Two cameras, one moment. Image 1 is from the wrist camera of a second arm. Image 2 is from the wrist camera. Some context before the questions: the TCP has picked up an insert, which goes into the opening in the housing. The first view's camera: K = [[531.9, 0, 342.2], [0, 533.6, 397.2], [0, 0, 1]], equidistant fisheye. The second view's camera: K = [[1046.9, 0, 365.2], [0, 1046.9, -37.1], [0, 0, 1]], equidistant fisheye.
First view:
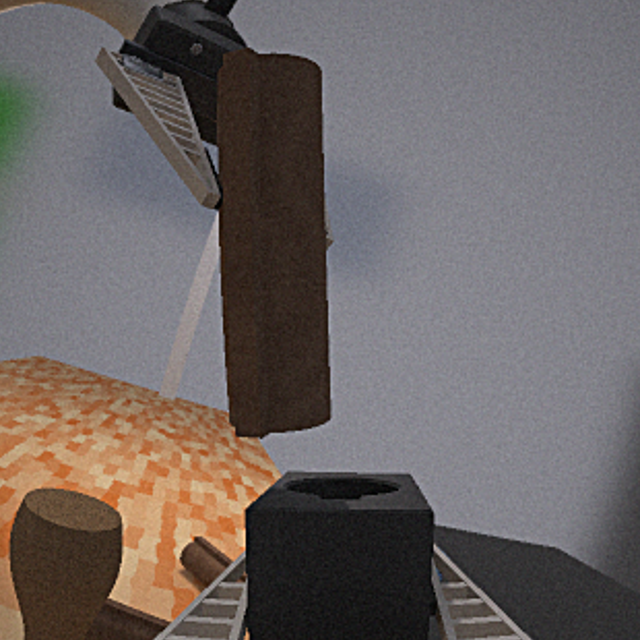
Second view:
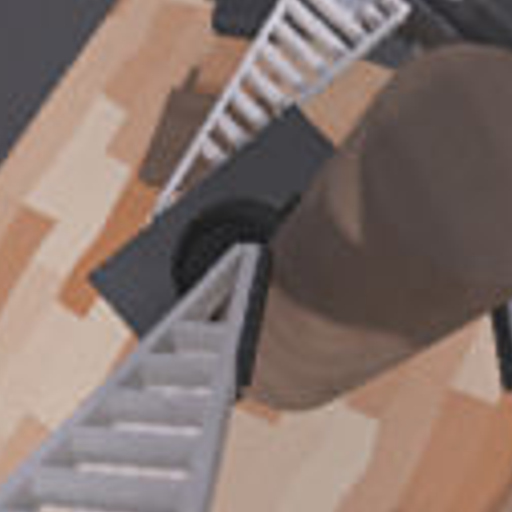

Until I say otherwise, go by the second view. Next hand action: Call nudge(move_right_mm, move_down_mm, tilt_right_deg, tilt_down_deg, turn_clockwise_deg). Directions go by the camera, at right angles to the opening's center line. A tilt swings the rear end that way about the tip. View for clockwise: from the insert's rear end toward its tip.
nudge(-9.5, -17.3, -11, 8, -16)
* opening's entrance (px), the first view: [342, 485]
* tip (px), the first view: [280, 418]
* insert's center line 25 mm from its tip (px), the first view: [276, 334]
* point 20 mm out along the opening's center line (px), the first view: [343, 416]
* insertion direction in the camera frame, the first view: [-0.01, 1.00, -0.01]
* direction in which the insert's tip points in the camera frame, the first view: [0.03, 0.97, 0.22]
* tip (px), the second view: [291, 339]
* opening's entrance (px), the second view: [247, 268]
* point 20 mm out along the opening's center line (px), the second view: [246, 255]
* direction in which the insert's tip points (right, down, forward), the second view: [-0.29, 0.52, 0.81]
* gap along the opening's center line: 1.90 cm
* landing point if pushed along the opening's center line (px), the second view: [288, 345]
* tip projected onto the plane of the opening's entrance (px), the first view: [280, 481]
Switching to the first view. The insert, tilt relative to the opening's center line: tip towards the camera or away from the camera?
away
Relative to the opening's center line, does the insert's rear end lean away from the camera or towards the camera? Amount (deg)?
13° towards
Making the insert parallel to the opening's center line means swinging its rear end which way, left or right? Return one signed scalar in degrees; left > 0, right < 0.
-3
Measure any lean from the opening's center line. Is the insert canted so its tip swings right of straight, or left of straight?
Right
